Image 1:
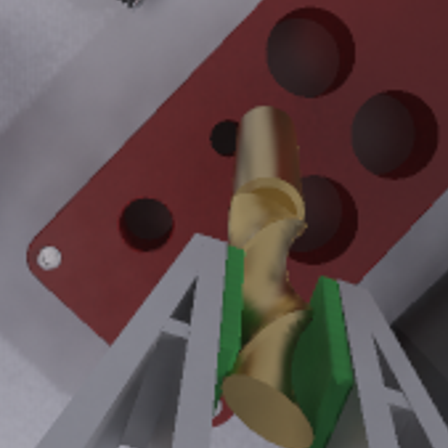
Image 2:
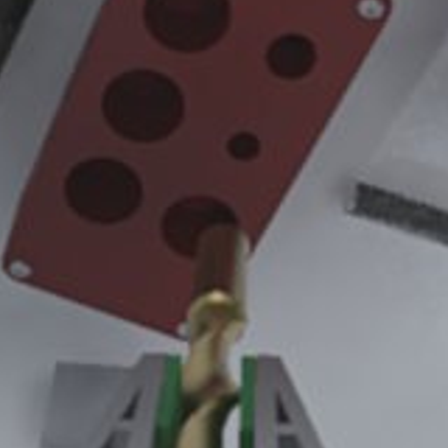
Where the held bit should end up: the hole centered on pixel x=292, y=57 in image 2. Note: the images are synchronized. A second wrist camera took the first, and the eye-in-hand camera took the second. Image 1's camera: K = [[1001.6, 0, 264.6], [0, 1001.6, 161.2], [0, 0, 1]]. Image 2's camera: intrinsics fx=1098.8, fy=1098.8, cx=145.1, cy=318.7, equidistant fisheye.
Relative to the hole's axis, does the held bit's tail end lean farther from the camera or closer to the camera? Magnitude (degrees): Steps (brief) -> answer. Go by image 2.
If it were straight, the held bit would be seen about 35° from end-on
It's seen about 19° from end-on
Its tail end leans 35 - 19 = 16° closer to the camera, so its leading end points farther from the camera
Final answer: 16 degrees closer
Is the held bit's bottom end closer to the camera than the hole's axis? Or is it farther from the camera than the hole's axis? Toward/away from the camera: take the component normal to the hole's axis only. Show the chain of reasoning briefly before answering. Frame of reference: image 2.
Leading end at (223, 246), hole at (292, 57)
Gap along the axis ≈ 37.3 mm
Pushed straight in, it lands at (225, 157)
Its miss has a component of 98.2 px farther from the camera
Scale that way ≈ 3.75 px/mm
Offset = 98.2 / 3.75 = 26.2 mm
Final answer: farther
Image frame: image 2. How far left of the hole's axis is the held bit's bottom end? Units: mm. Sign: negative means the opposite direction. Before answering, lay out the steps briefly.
Leading end at (223, 246), hole at (292, 57)
Gap along the axis ≈ 37.3 mm
Pushed straight in, it lands at (225, 157)
Its miss has a component of 70.4 px left
Scale that way ≈ 4.25 px/mm
Offset = 70.4 / 4.25 = 16.6 mm
Final answer: 16.6
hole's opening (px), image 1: (145, 224)
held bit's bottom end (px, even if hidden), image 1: (266, 133)
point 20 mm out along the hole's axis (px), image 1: (142, 234)
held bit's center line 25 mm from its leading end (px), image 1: (266, 176)
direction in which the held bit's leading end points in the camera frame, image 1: [0.00, -0.30, 0.95]
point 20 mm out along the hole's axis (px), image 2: (296, 97)
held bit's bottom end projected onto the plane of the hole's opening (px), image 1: (252, 131)
